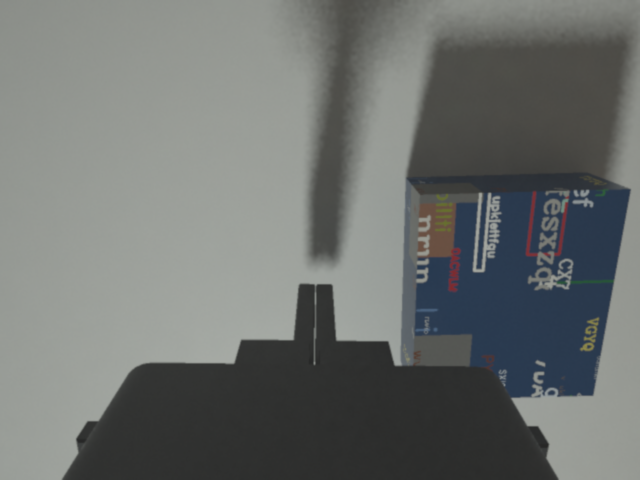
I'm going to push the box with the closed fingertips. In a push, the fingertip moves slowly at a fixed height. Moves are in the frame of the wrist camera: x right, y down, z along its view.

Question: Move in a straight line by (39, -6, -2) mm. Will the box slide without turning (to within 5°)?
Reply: Yes.

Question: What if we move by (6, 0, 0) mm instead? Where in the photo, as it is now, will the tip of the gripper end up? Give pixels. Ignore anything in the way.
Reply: (335, 316)
